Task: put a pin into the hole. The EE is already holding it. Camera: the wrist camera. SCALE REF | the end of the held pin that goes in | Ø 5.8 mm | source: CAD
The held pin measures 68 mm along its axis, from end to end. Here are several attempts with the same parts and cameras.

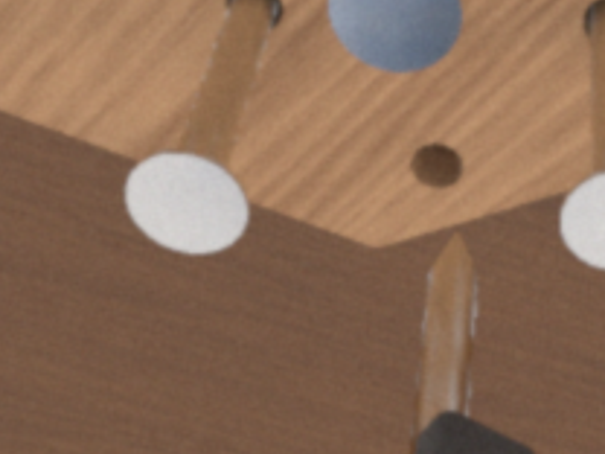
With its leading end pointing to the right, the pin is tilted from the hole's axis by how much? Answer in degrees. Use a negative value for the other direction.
0

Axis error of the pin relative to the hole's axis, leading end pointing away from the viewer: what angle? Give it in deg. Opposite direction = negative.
0

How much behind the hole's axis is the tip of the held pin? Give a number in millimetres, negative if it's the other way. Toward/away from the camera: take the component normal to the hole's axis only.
-8
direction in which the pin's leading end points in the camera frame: [0.00, -0.71, 0.71]
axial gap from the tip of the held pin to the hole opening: 27 mm

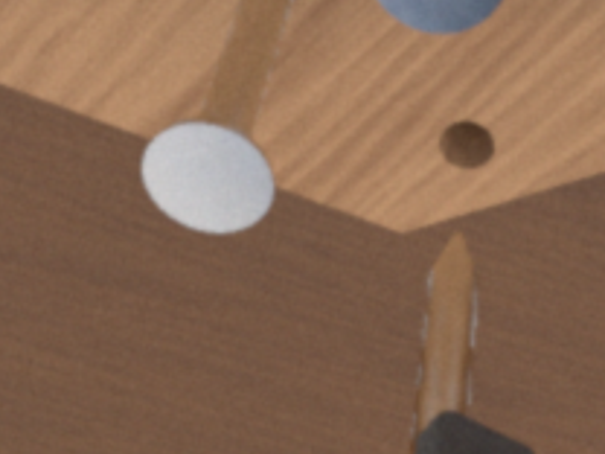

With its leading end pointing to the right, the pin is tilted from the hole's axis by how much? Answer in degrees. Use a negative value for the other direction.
0

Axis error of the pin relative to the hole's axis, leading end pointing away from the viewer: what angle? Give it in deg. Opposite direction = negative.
0

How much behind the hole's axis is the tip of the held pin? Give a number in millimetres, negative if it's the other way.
0
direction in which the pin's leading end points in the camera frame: [0.00, -0.71, 0.70]
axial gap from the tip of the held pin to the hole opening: 20 mm

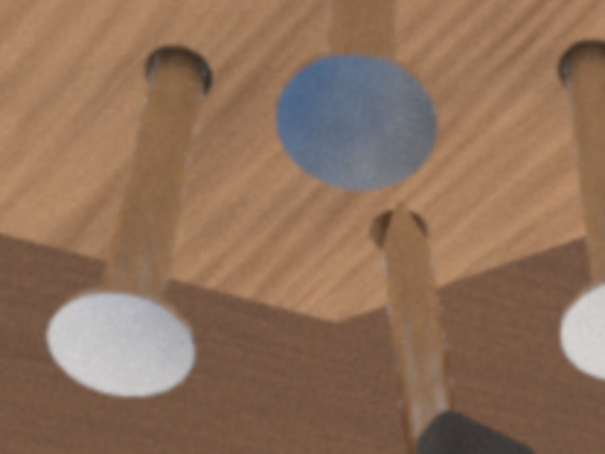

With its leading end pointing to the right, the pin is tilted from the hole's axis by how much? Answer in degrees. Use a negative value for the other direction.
-6

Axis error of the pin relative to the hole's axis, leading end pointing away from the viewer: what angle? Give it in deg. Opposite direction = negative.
-4

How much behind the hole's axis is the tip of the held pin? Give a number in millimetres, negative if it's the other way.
-7
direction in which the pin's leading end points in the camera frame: [-0.17, -0.79, 0.59]
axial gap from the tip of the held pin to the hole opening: 3 mm

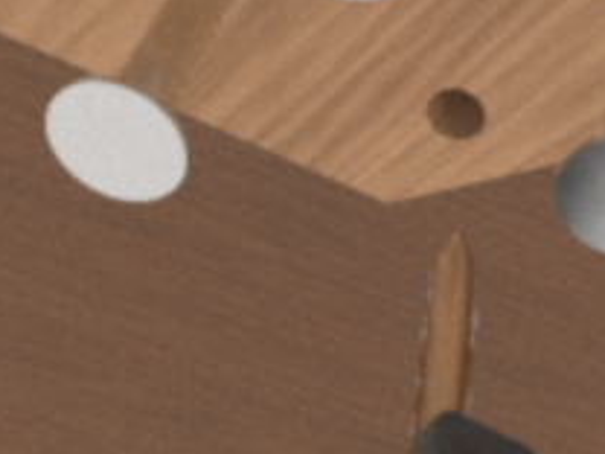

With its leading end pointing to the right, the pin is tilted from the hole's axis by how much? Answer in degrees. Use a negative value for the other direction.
-6

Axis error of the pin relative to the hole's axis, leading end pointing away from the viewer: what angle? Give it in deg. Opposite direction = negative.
4

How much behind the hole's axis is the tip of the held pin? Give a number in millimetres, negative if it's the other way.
9
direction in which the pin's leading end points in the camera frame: [0.00, -0.71, 0.70]
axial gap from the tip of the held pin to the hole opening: 11 mm

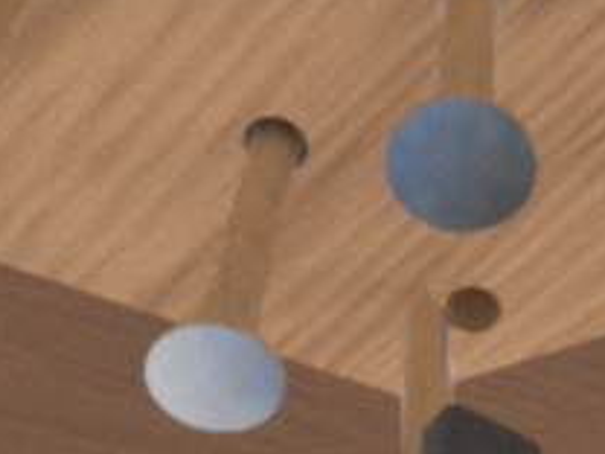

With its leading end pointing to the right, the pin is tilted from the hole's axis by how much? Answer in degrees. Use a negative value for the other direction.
-3

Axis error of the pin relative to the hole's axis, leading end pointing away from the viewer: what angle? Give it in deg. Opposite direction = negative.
7

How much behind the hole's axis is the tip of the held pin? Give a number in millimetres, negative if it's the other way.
-3
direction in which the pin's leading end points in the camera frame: [-0.09, -0.57, 0.81]
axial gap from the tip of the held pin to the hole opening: 0 mm

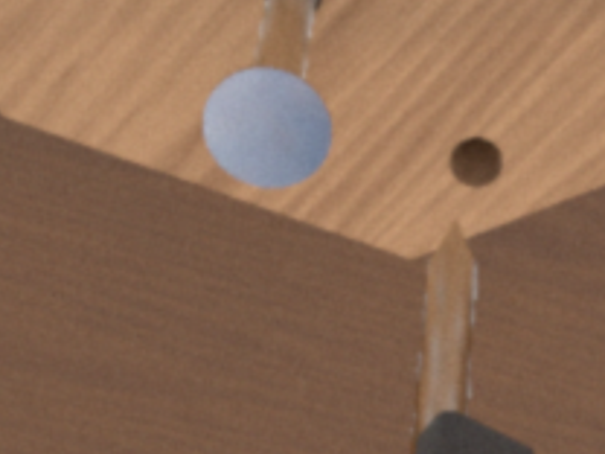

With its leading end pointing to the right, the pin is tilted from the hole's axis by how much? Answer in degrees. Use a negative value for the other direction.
6

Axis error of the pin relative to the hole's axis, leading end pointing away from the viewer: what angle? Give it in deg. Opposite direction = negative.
-11

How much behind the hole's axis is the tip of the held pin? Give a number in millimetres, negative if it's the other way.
-2
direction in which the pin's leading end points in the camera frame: [-0.01, -0.73, 0.68]
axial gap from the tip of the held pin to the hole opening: 23 mm

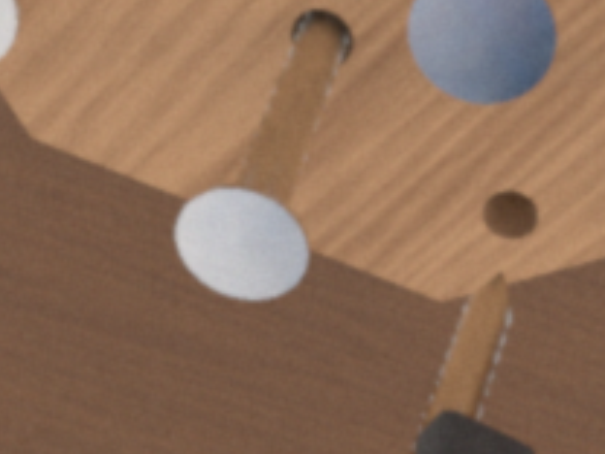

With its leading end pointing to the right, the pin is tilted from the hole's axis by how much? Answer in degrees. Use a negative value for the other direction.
6

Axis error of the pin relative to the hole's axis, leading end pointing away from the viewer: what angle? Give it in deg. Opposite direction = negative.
5

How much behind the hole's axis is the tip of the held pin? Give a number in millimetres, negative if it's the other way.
2
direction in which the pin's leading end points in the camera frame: [0.13, -0.60, 0.79]
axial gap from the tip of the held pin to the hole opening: 11 mm

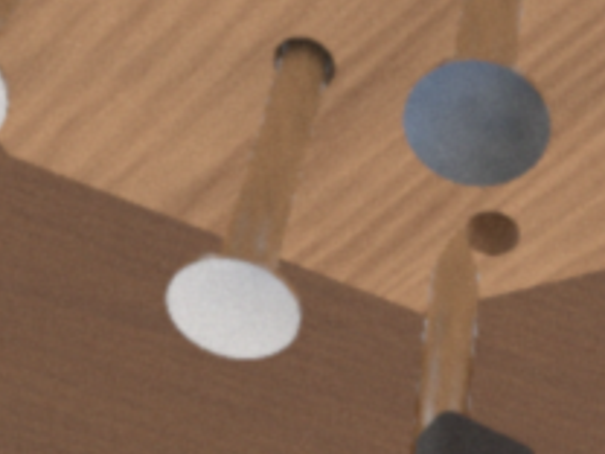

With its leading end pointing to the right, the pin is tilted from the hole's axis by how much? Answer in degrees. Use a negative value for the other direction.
-1

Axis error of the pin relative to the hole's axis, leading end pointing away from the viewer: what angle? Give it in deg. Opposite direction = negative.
2

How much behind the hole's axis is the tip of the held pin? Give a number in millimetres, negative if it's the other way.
-7
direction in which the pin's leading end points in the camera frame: [0.00, -0.72, 0.70]
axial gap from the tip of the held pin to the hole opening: 9 mm
